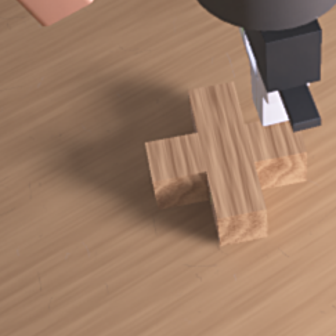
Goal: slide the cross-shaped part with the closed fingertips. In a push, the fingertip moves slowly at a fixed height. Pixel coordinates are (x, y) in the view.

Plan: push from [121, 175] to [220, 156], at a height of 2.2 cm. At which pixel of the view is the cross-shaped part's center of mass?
[227, 162]

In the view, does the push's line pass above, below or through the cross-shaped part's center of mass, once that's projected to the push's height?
Through it

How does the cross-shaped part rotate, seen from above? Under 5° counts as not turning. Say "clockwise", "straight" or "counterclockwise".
straight
